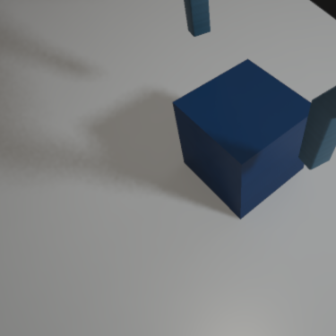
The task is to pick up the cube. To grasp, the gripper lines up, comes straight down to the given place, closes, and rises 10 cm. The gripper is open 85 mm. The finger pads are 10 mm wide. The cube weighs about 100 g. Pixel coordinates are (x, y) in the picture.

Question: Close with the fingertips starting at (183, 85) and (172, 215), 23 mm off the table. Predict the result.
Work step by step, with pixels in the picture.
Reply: Way in: clear.
The fingers overlap it by 25 mm from their tips.
They meet a corner or a slope.
That's too steep for friction to hold.
Answer: It slips out as the fingers close.
